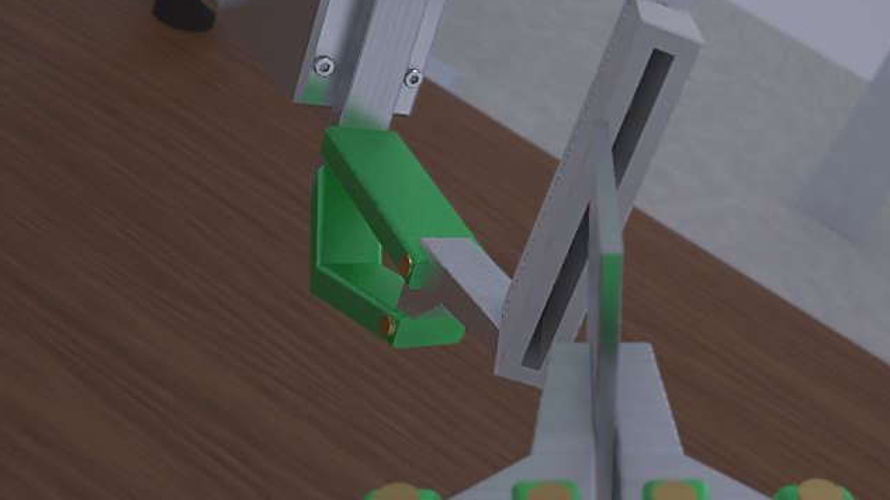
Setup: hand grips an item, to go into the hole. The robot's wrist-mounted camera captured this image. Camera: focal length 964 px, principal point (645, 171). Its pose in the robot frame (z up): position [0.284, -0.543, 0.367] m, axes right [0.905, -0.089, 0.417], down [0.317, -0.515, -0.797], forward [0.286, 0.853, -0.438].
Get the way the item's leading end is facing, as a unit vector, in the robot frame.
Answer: [0.08, 0.99, -0.14]
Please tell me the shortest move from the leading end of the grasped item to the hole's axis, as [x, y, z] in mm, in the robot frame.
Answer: [-3.8, 1.5, 8.8]
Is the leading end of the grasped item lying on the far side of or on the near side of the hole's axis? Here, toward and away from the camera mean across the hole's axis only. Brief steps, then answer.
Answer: Leading end at (594, 295), hole at (593, 219)
Gap along the axis ≈ 7.7 mm
Pushed straight in, it lands at (593, 272)
Its miss has a component of 52.7 px to the far side
Scale that way ≈ 5.41 px/mm
Offset = 52.7 / 5.41 = 9.7 mm
=> Far side
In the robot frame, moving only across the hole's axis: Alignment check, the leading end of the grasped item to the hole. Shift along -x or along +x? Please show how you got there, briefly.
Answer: Move right ≈ 0.3 mm, along [0.90, -0.01, 0.43]
Move to the far side ≈ -9.7 mm, along [0.42, -0.16, -0.89]
x: 0.3 × 0.9 + -9.7 × 0.42 = -3.8 mm
=> -x
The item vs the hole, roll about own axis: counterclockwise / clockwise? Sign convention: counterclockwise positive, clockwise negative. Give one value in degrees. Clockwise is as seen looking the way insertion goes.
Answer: +20
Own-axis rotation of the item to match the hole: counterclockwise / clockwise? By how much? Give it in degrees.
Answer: Clockwise, 20°
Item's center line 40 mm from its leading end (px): (603, 457)
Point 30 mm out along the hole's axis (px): (598, 313)
